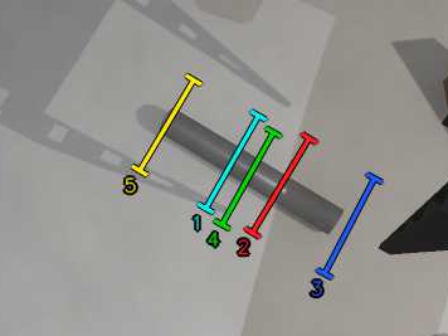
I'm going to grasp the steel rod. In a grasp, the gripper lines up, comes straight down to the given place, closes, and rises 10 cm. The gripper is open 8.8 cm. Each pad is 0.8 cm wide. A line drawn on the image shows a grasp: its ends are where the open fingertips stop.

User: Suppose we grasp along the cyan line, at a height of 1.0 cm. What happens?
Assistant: It's held firmly, and lifts cleanly.
